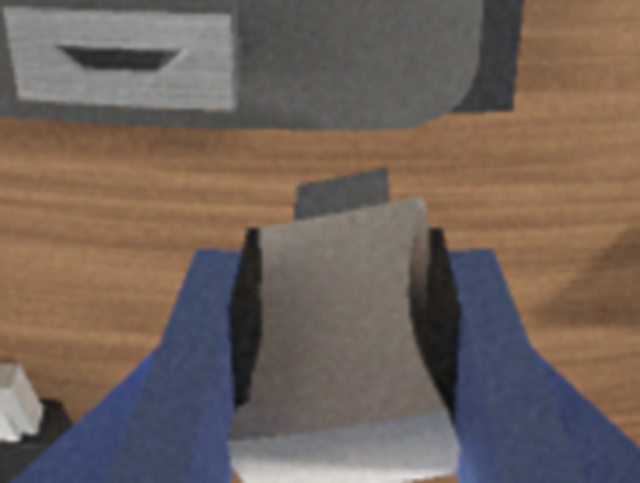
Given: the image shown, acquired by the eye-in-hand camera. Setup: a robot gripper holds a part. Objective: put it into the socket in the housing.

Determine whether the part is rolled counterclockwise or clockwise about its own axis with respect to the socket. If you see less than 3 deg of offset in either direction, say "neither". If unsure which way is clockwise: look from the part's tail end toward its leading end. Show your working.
Across its leading end, its midline runs from (301, 188) to (385, 171)
Matched to the socket, that would run from (299, 180) to (386, 180)
So it's rolled about 15° counterclockwise
So: counterclockwise

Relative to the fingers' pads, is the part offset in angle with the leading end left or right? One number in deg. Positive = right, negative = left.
0

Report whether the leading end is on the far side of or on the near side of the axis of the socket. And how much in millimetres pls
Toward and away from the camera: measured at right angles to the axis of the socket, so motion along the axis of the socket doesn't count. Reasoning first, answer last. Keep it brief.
Leading end at (343, 180), socket at (118, 62)
Gap along the axis ≈ 0.2 mm
Pushed straight in, it lands at (343, 179)
Its miss has a component of 78.2 px to the far side
Scale that way ≈ 6.51 px/mm
Offset = 78.2 / 6.51 = 12.0 mm
So: far side, 12.0 mm

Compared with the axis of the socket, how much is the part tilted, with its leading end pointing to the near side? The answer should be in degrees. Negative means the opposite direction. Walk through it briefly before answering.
Leading end at (343, 180)
30 mm back along its center line: (344, 363)
If it were straight, that would be at (343, 367)
The difference has a component of 3.4 px to the near side
At about 6.17 px/mm, that's 3.4 / 6.17 = 0.6 mm
Its tail end leans asin(0.6 / 30) = 1° that way, so its leading end points to the far side
So: -1

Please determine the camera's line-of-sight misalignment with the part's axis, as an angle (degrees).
39 deg

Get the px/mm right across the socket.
8.5

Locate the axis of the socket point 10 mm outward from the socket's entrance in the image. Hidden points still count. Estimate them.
(100, 111)

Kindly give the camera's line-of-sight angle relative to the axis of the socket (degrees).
36 deg

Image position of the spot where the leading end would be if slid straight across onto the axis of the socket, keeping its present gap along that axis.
(118, 63)

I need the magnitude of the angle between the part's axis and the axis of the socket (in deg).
1 deg
